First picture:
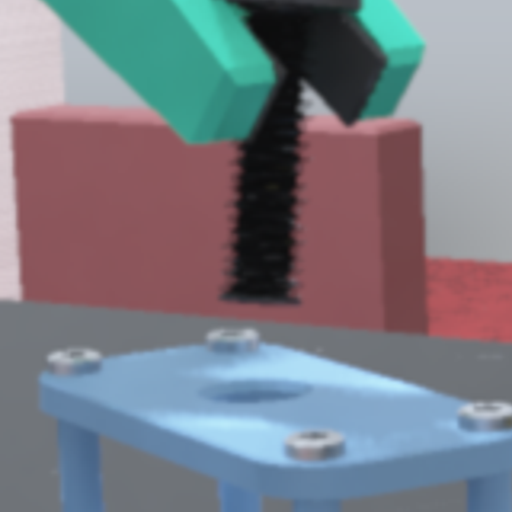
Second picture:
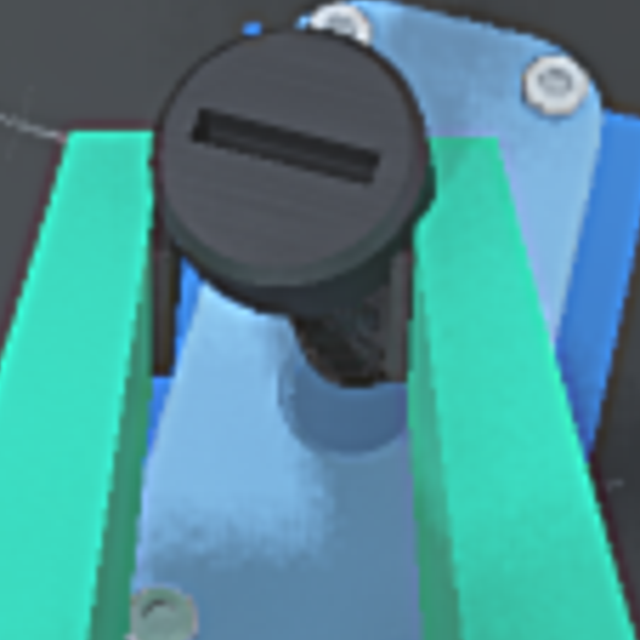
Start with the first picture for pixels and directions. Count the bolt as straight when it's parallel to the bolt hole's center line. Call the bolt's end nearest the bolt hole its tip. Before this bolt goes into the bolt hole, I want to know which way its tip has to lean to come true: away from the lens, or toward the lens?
Away from the lens
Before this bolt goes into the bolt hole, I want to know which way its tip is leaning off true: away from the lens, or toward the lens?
Toward the lens
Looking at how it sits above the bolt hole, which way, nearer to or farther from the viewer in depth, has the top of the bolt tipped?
Away from the viewer
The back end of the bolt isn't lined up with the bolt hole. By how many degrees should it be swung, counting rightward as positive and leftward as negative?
-6.1°
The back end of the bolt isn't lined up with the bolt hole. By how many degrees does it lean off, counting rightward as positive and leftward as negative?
+6.1°
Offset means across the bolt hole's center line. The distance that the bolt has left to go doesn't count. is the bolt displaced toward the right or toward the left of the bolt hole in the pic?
toward the right
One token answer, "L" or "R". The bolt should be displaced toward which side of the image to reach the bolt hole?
L
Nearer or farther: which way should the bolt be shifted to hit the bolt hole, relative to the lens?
Farther
